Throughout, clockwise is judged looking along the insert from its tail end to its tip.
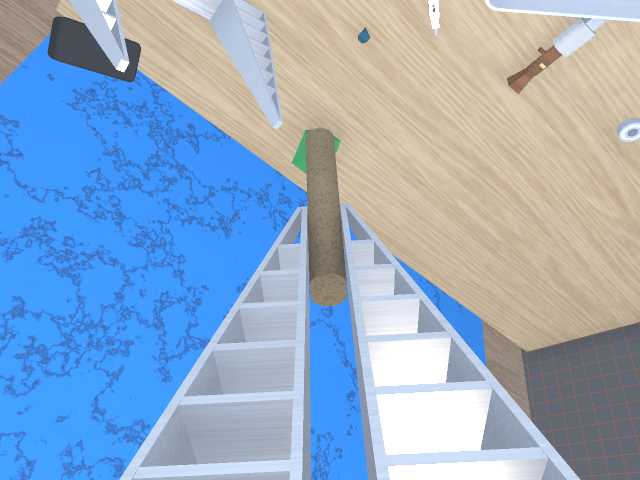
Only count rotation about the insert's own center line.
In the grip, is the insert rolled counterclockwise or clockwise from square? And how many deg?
0.0°
